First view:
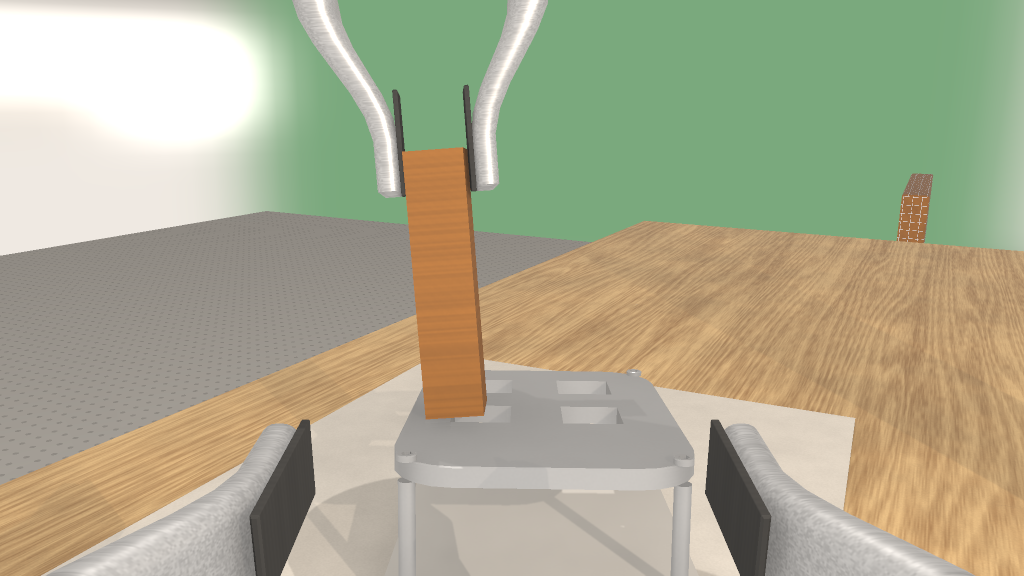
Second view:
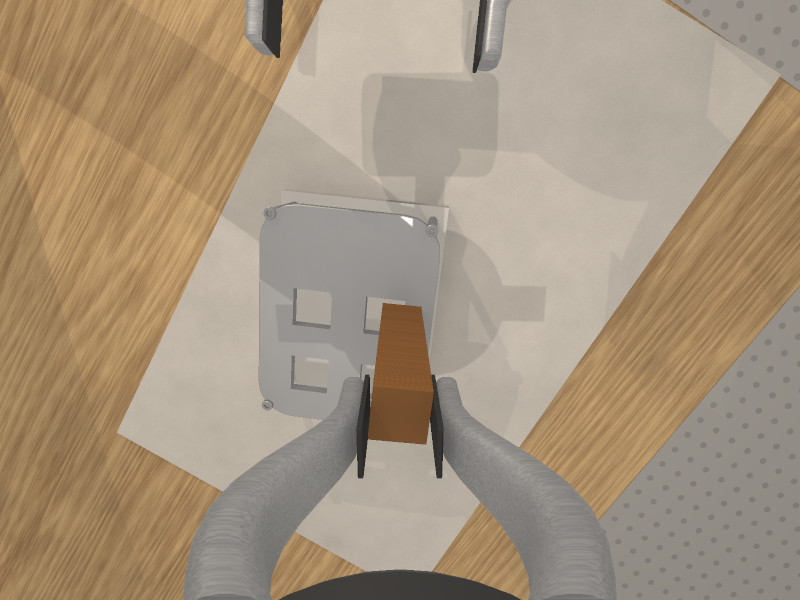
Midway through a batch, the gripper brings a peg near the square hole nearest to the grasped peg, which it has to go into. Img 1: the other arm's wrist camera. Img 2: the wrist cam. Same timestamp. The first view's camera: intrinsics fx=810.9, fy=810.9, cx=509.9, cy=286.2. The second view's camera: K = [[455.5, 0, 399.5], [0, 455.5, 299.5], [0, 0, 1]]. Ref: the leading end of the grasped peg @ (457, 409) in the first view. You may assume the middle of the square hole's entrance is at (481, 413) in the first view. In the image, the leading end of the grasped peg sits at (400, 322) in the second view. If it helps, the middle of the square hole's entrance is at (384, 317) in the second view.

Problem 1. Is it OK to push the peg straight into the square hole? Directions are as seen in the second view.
No. Tilt the peg's back end 5° to the left, pivoting on its tip. Shift the peg 8.5 mm to the left. Then push it straight in.

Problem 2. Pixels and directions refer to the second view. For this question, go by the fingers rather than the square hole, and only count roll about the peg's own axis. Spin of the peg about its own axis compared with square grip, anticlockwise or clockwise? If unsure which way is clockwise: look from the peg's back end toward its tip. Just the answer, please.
Clockwise
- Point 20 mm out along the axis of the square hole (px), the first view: (481, 355)
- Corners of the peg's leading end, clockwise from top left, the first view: (432, 403), (487, 400), (483, 415), (425, 419)
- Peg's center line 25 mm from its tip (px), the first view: (451, 337)
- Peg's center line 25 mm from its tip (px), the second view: (400, 342)
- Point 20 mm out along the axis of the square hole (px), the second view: (379, 331)
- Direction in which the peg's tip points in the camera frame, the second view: [0.00, -0.29, 0.96]
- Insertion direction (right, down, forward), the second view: [0.08, -0.29, 0.96]
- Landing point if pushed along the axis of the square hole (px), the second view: (400, 322)
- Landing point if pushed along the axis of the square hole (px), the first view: (457, 412)
